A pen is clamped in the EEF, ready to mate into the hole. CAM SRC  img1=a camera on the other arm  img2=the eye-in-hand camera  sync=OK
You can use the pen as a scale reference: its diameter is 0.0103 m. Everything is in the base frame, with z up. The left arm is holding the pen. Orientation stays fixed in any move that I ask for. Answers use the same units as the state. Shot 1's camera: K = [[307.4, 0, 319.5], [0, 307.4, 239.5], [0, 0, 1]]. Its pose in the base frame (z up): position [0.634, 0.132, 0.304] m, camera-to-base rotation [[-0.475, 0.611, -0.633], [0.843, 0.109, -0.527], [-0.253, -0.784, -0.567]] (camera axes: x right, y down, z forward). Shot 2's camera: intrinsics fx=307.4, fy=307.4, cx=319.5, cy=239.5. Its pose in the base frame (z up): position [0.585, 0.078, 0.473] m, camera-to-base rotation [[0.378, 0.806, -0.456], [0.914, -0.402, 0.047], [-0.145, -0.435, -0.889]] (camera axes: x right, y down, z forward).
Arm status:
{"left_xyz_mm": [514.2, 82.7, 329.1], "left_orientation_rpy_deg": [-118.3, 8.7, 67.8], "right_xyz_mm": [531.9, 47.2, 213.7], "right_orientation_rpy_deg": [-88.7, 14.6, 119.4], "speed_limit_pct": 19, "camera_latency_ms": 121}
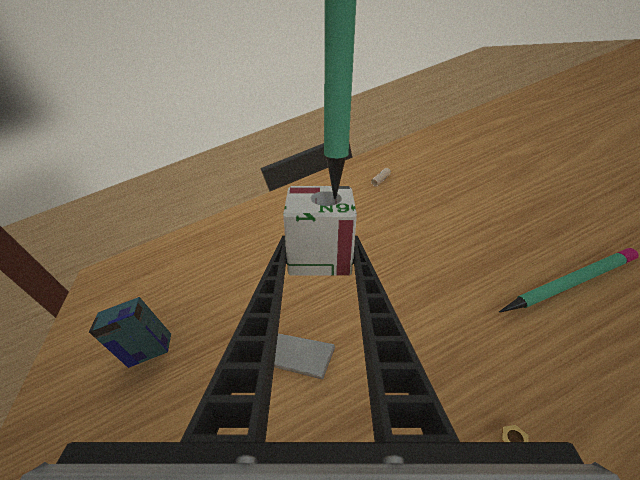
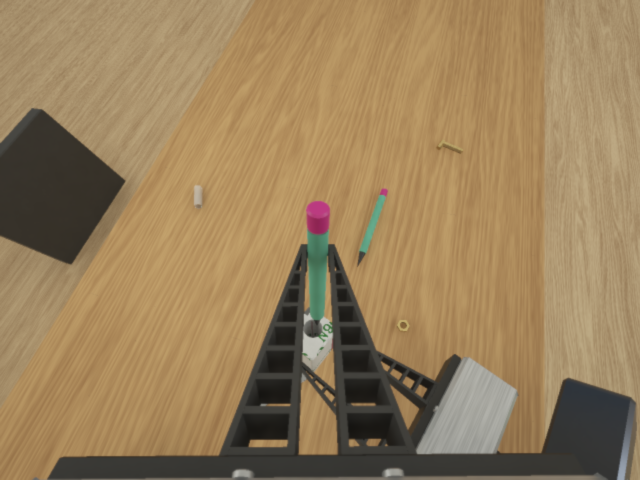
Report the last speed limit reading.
19%
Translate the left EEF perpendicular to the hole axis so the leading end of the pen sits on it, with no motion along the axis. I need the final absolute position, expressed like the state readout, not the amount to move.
[515.5, 78.9, 330.1]
